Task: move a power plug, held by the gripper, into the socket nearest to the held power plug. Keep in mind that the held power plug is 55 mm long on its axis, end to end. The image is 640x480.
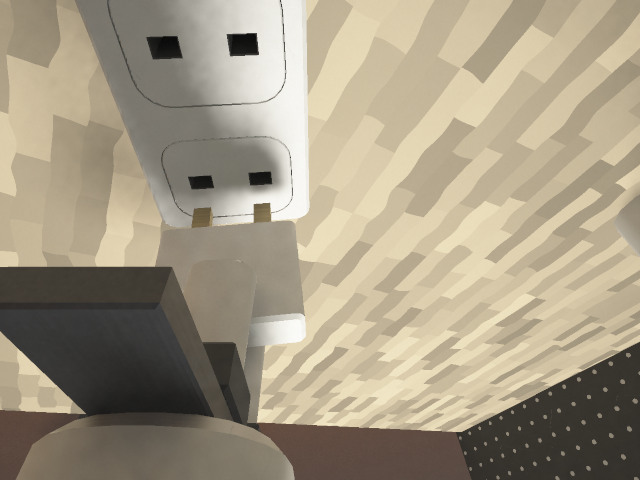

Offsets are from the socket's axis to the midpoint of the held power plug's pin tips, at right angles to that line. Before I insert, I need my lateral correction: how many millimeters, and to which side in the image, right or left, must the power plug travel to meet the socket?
1.3 mm, left
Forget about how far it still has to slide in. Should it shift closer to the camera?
Yes
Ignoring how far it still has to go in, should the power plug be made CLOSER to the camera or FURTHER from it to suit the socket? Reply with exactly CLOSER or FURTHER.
CLOSER
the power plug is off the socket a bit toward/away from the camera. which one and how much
away, 7.9 mm
